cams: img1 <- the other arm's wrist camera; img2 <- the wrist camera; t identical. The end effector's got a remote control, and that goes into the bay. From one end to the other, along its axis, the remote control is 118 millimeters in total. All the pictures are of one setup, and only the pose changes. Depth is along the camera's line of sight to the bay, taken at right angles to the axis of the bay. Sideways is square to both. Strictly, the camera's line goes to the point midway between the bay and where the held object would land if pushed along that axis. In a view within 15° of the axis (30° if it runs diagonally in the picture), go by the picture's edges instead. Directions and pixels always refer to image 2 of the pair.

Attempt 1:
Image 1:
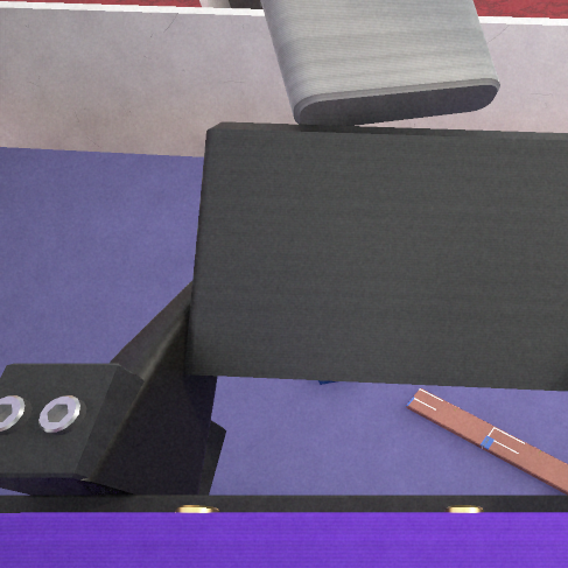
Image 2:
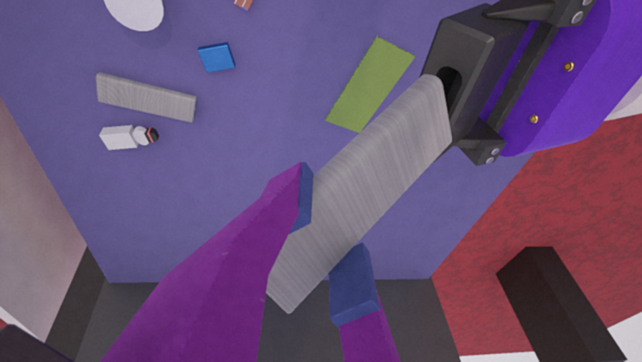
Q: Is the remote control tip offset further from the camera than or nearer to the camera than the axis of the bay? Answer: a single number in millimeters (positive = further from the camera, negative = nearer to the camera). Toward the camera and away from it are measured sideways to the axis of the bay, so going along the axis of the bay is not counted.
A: -3.7
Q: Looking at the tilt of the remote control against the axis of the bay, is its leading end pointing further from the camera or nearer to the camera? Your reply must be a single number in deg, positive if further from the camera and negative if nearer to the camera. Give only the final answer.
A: -17.7
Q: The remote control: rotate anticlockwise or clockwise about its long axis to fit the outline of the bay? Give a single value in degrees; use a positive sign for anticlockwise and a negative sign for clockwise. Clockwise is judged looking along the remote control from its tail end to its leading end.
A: -22.7
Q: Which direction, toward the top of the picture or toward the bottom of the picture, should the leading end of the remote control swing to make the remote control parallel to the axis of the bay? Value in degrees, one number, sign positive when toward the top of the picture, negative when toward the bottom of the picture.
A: -9.2
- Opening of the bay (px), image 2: (436, 106)
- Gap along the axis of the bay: 6.6 mm

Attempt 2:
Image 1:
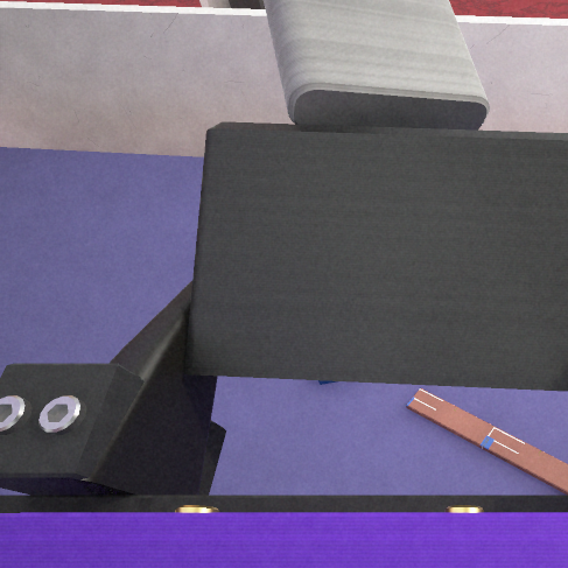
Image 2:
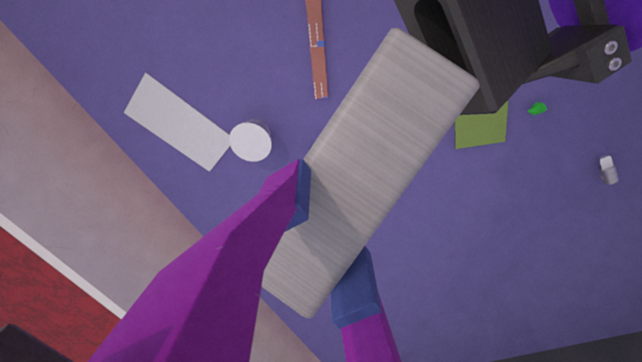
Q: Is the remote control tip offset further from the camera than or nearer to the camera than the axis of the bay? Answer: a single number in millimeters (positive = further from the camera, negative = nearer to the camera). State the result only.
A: -0.2
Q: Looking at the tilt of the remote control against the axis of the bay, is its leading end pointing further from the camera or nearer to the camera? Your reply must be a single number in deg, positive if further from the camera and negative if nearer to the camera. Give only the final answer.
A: -23.2
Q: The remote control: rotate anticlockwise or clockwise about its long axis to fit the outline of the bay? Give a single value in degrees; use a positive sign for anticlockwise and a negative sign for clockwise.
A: -29.3
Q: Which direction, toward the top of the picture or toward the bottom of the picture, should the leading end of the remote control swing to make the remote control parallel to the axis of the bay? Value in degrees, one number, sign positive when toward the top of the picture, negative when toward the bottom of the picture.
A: -13.3
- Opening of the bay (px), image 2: (443, 49)
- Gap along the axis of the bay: 6.1 mm
